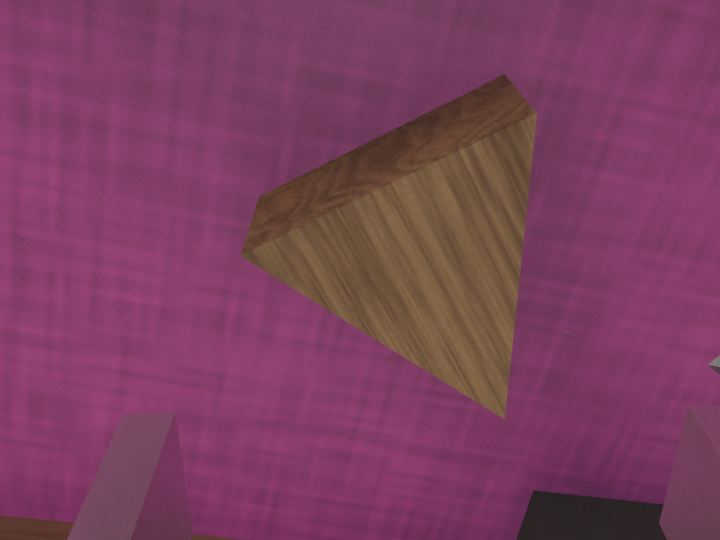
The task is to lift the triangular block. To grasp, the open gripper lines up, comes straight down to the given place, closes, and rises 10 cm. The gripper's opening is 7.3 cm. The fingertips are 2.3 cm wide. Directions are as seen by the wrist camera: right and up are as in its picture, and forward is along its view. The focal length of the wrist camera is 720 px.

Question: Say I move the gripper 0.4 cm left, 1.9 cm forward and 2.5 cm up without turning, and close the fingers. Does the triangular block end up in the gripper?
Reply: No

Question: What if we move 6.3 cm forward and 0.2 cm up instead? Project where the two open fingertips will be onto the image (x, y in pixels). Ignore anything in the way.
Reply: [250, 387] and [555, 383]
